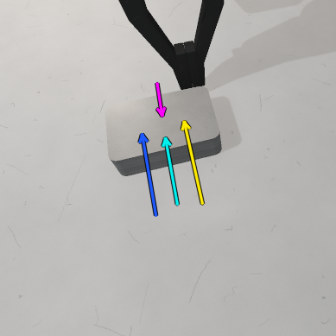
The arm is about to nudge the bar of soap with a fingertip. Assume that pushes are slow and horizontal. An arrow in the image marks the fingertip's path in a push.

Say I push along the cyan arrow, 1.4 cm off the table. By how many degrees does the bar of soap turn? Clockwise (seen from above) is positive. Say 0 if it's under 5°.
0
